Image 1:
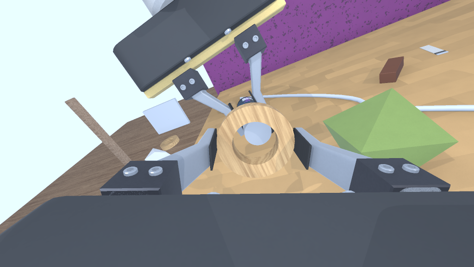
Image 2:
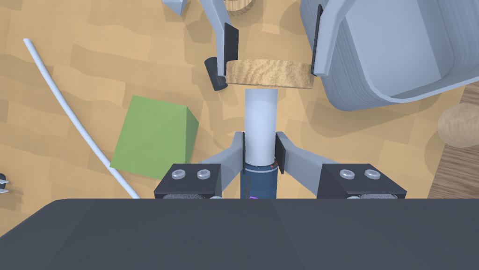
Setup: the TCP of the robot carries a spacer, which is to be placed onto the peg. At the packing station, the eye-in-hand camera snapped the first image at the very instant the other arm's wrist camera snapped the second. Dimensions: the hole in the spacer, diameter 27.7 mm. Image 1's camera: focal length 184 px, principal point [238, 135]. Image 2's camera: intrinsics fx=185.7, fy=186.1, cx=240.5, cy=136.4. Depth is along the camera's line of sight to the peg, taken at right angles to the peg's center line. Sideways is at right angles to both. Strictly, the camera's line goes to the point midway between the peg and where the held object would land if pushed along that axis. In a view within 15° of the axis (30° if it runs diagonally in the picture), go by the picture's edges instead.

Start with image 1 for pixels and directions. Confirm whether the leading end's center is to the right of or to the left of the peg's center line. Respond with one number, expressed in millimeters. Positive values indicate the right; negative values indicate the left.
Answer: -3
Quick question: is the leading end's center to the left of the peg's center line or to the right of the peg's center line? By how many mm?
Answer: 3 mm left
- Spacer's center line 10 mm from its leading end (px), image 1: [255, 144]
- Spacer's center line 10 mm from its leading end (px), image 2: [269, 66]
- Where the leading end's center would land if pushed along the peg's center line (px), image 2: [267, 89]
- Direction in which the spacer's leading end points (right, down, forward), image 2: [-0.06, 0.96, 0.26]
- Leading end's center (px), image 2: [268, 86]
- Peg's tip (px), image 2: [261, 89]
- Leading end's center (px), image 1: [254, 138]
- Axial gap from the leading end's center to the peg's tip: 2 mm
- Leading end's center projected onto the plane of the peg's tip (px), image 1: [254, 137]
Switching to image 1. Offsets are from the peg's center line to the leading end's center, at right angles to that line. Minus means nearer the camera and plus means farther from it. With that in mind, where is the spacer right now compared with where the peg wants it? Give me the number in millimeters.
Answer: +2 mm
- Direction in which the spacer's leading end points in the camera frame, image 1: [0.03, -0.34, 0.94]
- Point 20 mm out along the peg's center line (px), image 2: [262, 49]
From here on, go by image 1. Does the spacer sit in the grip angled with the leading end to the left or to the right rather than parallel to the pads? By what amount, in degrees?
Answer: 2° right
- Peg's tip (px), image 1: [258, 132]
